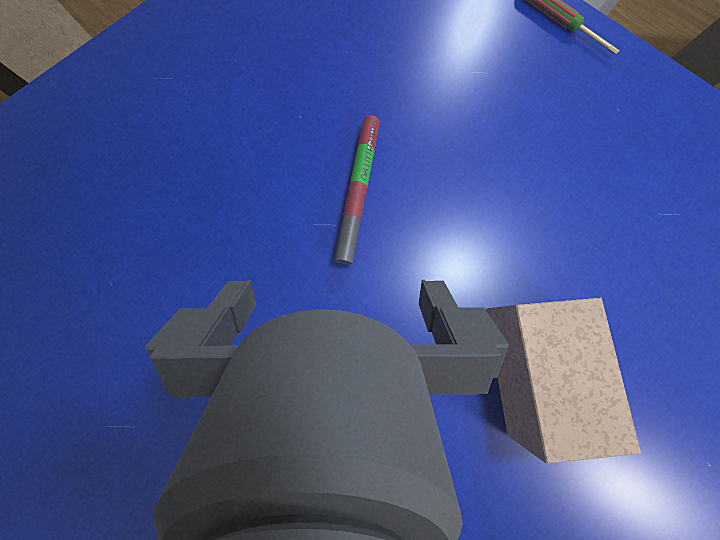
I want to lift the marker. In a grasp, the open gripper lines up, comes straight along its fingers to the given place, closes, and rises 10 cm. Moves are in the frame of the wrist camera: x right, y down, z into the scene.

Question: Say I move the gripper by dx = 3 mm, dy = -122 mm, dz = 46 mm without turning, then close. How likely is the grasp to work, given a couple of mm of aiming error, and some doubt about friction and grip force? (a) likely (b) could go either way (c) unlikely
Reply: c
